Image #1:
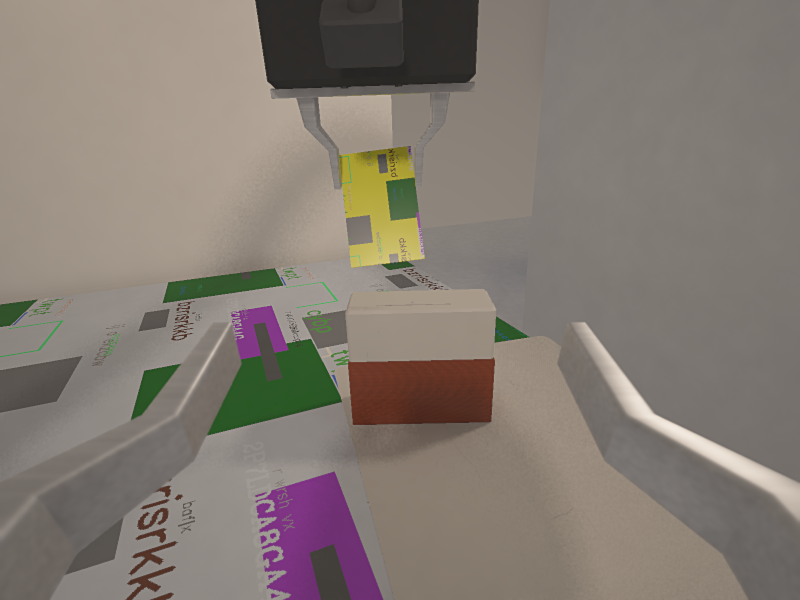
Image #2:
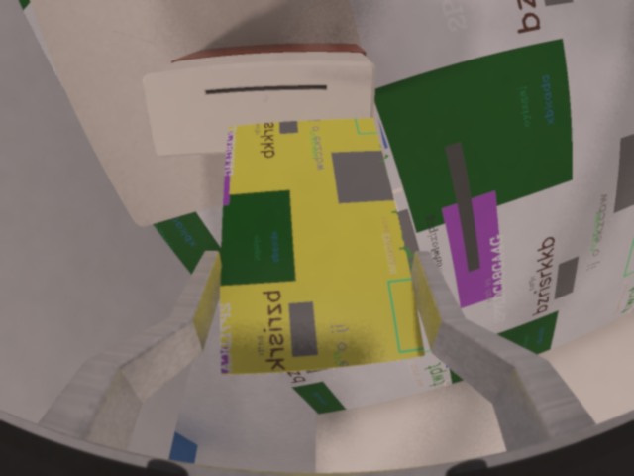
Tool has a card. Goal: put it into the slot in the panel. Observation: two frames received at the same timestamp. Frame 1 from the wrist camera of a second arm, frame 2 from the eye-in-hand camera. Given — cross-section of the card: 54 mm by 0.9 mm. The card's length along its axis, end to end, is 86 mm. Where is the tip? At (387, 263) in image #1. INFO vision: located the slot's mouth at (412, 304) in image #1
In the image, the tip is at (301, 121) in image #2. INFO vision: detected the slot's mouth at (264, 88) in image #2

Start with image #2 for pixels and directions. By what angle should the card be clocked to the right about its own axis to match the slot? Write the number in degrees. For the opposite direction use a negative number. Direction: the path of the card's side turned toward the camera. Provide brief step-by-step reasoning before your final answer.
Across its tip, its midline runs from (232, 126) to (369, 118)
Matched to the slot, that would run from (232, 126) to (369, 118)
So it's rolled about 0°
Answer: 0

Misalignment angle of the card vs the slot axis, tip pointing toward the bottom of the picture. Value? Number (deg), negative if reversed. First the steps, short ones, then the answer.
Tip at (301, 121)
50 mm back along its center line: (312, 243)
If it were straight, that would be at (292, 183)
The difference has a component of 71.4 px toward the bottom of the picture
At about 3.16 px/mm, that's 71.4 / 3.16 = 22.6 mm
Its rear end leans asin(22.6 / 50) = 27° that way, so its tip points toward the top of the picture
Answer: -27

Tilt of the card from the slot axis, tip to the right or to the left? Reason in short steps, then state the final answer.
Tip at (301, 121)
50 mm back along its center line: (312, 243)
If it were straight, that would be at (292, 183)
The difference has a component of 17.7 px to the right
At about 3.76 px/mm, that's 17.7 / 3.76 = 4.7 mm
Its rear end leans asin(4.7 / 50) = 5° that way, so its tip points to the left
Answer: Left

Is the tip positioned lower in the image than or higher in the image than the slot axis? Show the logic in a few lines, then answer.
Tip at (301, 121), slot at (264, 88)
Gap along the axis ≈ 30.2 mm
Pushed straight in, it lands at (304, 101)
Its miss has a component of 13.4 px toward the bottom of the picture
Scale that way ≈ 2.13 px/mm
Offset = 13.4 / 2.13 = 6.3 mm
Answer: Lower
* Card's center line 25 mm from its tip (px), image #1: (384, 229)
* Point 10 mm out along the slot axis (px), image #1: (412, 291)
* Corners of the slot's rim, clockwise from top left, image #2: (205, 90), (326, 85), (326, 90), (206, 95)
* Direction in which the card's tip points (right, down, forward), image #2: [-0.09, -0.89, 0.44]
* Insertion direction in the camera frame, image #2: [0.00, -0.60, 0.80]
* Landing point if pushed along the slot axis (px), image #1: (389, 301)
